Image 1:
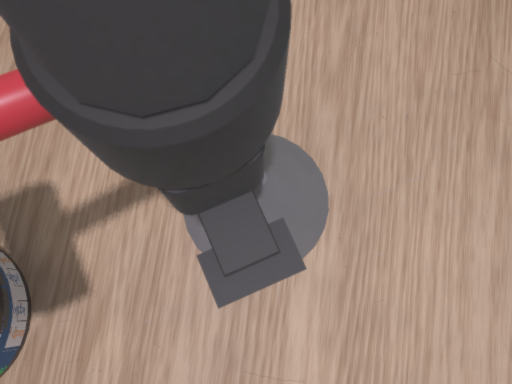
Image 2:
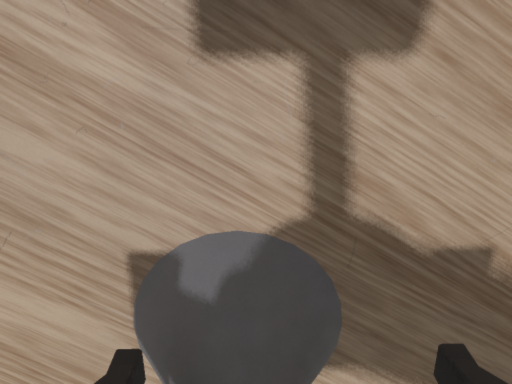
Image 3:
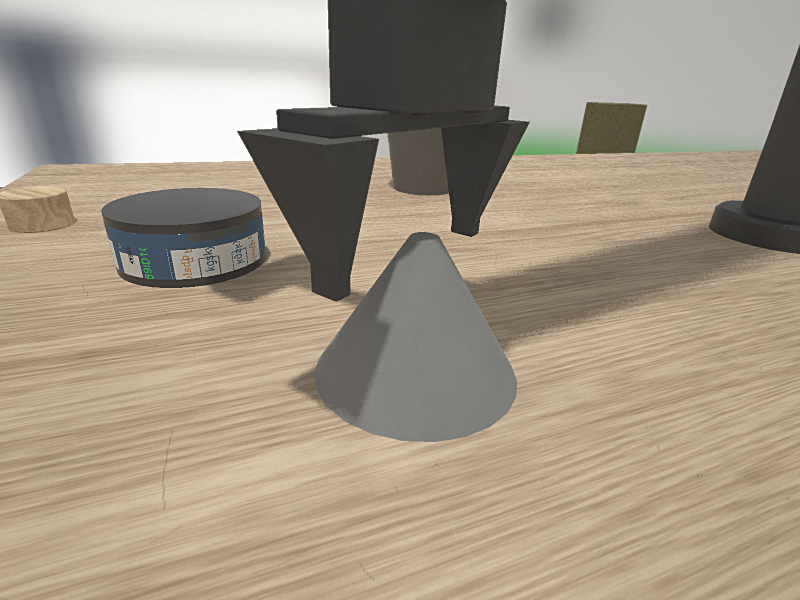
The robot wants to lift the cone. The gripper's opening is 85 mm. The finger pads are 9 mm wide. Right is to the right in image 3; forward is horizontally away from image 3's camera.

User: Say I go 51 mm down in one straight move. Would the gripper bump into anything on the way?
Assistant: Yes
